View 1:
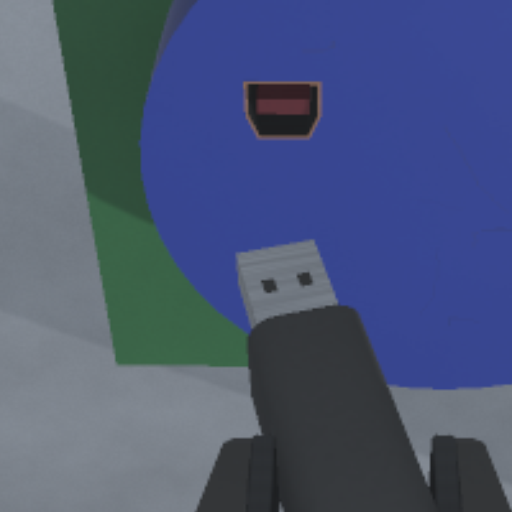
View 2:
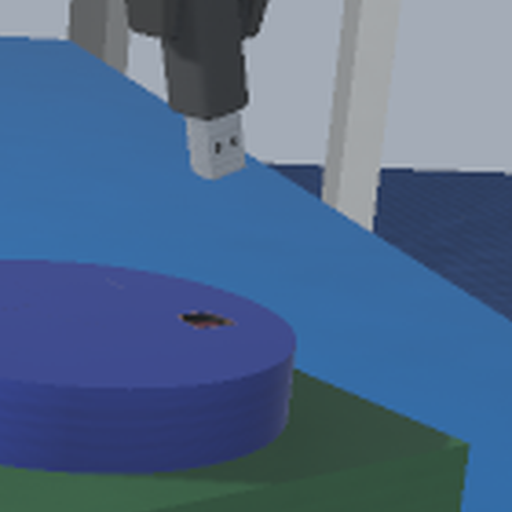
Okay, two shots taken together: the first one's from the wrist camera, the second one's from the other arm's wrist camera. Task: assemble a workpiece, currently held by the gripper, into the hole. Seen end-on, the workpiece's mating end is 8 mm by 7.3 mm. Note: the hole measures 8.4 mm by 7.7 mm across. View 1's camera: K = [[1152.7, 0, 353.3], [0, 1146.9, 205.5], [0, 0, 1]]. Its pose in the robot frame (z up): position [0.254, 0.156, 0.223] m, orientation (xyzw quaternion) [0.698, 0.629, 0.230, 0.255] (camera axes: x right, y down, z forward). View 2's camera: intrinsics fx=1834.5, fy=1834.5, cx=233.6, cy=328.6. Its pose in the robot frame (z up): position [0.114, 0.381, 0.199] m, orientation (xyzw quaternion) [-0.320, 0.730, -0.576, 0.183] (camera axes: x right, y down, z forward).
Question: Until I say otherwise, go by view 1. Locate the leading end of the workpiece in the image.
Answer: (276, 271)

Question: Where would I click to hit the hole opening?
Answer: (283, 110)

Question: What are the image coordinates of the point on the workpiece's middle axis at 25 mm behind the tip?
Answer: (339, 460)

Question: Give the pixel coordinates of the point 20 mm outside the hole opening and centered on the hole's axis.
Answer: (274, 217)

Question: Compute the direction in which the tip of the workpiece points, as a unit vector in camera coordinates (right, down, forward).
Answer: [-0.27, -0.62, 0.74]

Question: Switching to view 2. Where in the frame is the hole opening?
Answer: (204, 320)

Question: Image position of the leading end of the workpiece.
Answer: (216, 170)

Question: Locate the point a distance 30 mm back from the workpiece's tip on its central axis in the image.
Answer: (198, 9)

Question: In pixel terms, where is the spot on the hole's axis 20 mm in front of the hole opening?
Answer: (215, 214)

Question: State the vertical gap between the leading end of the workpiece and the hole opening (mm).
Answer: 28 mm

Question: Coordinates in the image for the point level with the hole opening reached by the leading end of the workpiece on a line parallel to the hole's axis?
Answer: (201, 320)

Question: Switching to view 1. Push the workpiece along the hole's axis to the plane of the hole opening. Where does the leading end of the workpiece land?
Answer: (288, 112)

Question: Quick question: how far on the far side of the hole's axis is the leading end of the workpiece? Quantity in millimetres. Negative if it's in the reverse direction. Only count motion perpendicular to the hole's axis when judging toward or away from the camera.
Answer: 0

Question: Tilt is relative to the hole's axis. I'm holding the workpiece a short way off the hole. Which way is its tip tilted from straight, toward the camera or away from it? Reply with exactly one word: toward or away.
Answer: away

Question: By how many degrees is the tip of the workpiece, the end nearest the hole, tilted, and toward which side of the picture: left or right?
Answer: 16° to the left

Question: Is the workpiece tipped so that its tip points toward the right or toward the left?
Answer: Its tip points toward the left.

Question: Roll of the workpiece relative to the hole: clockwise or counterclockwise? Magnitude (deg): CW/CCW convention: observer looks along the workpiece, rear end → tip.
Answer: counterclockwise, 1 degree
